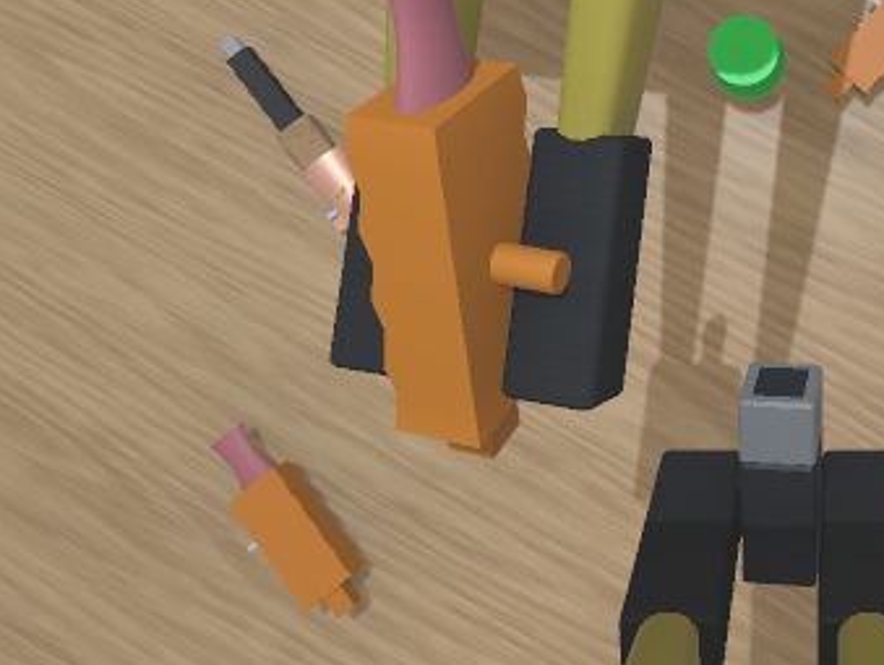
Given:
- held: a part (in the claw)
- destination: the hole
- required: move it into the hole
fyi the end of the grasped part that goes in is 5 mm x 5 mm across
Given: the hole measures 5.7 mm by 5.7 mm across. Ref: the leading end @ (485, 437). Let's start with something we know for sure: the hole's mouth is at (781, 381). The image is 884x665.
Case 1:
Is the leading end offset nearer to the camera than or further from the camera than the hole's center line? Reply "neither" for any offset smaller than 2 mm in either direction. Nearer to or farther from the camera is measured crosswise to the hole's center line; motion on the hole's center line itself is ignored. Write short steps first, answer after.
Leading end at (485, 437), hole at (781, 381)
Gap along the axis ≈ 0.6 mm
Pushed straight in, it lands at (486, 442)
Its miss has a component of 24.8 px nearer to the camera
Scale that way ≈ 5.37 px/mm
Offset = 24.8 / 5.37 = 4.6 mm
So: nearer
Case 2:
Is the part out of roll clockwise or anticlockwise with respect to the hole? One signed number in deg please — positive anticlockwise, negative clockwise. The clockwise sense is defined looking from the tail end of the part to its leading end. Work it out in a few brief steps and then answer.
Across its leading end, its midline runs from (463, 432) to (507, 442)
Matched to the hole, that would run from (461, 435) to (509, 439)
So it's rolled about 9° clockwise
So: -9
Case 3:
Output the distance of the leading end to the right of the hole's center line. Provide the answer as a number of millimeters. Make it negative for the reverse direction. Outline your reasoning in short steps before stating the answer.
Leading end at (485, 437), hole at (781, 381)
Gap along the axis ≈ 0.6 mm
Pushed straight in, it lands at (486, 442)
Its miss has a component of 298.1 px to the left
Scale that way ≈ 9.55 px/mm
Offset = 298.1 / 9.55 = 31.2 mm
So: -31.2
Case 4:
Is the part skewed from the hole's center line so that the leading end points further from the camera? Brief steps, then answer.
Leading end at (485, 437)
30 mm back along its center line: (449, 184)
If it were straight, that would be at (460, 160)
The difference has a component of 20.5 px nearer to the camera
At about 4.17 px/mm, that's 20.5 / 4.17 = 4.9 mm
Its tail end leans asin(4.9 / 30) = 9° that way, so its leading end points further from the camera
So: yes
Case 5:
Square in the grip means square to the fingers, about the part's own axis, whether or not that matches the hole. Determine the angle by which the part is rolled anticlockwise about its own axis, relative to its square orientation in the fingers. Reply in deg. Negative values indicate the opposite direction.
0
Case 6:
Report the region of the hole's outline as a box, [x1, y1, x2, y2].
[752, 366, 809, 397]
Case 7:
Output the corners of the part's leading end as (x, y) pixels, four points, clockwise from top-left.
(477, 415), (520, 424), (494, 460), (449, 450)
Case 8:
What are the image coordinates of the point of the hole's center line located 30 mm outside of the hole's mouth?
(777, 128)
